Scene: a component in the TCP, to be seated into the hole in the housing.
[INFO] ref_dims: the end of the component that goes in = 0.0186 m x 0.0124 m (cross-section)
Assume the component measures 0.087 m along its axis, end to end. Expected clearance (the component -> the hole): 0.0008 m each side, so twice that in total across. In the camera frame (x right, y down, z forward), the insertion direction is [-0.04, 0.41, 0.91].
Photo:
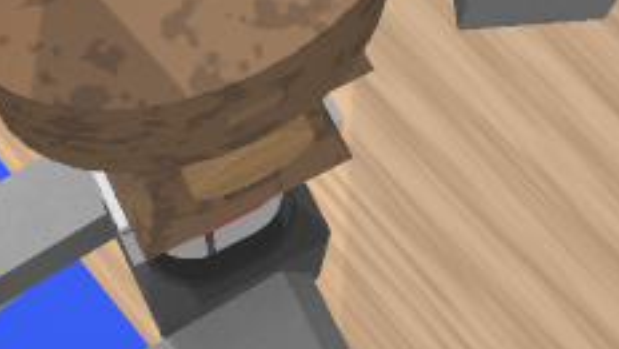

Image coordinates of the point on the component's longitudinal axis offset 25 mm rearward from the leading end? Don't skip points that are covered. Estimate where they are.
[207, 151]
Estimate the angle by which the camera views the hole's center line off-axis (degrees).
13
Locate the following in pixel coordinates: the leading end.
[213, 201]
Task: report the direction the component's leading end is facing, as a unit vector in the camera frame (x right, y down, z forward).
[-0.03, 0.40, 0.91]
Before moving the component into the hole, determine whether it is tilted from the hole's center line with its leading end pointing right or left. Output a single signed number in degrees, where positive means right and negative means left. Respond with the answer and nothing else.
0
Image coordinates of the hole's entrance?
[216, 216]
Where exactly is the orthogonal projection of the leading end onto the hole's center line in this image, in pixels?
[215, 206]
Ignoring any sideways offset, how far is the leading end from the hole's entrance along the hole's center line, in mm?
Hard to tell from nearly end-on: roughly 0 to 10 mm. A side view would help.
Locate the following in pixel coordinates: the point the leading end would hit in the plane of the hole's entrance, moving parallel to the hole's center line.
[214, 211]
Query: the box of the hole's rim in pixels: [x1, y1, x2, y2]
[142, 155, 289, 280]
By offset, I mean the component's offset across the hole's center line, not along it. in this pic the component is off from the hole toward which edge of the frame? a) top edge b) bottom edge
a
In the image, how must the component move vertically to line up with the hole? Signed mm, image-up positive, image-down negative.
-1 mm
